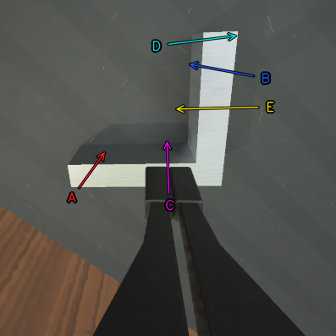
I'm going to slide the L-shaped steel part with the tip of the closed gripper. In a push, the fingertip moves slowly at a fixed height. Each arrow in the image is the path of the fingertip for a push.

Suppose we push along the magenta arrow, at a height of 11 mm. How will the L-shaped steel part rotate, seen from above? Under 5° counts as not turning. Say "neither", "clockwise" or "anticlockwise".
neither
